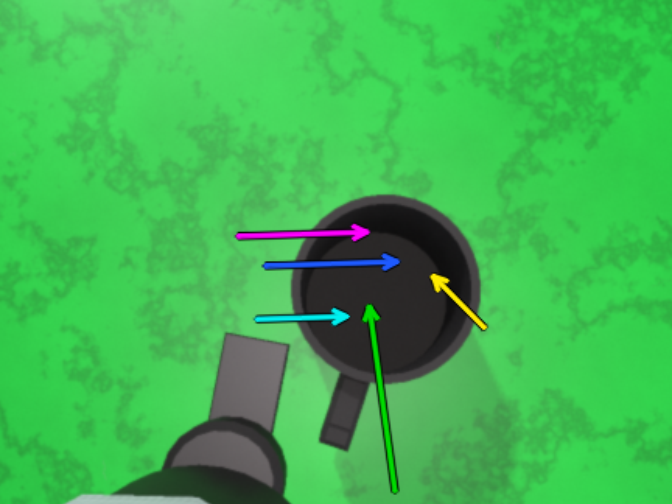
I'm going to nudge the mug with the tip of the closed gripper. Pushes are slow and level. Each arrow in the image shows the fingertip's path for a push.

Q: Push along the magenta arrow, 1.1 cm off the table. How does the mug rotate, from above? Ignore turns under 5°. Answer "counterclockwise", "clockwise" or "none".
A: clockwise
